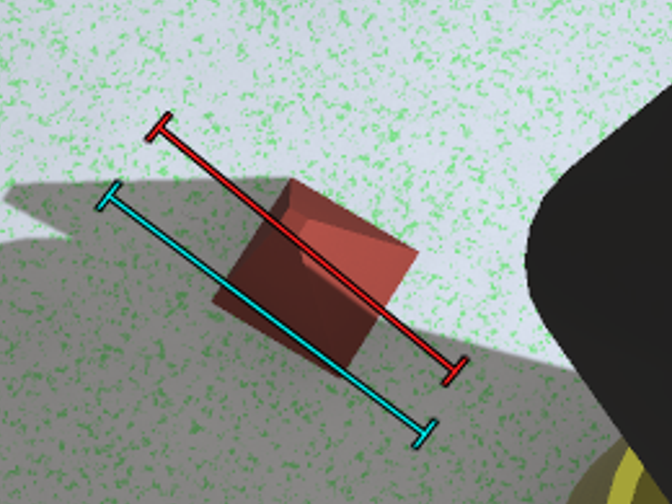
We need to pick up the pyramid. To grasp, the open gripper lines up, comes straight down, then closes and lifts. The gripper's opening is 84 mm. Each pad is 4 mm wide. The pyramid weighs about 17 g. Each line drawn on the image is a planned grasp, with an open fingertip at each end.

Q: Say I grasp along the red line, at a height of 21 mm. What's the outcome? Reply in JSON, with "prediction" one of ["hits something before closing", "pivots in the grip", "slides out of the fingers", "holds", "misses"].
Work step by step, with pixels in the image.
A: Open fingertips: (158, 127) and (455, 371)
Way in: clear.
The fingers overlap it by 18 mm from their tips.
Width at the pads: 18 mm
Once gripped, the pads press on it about 25° from head-on.
Weight: about 17 g
Center of mass: (309, 263), 1 mm horizontally from the middle of where it's gripped
The pads can hold that.
Answer: {"prediction": "holds"}
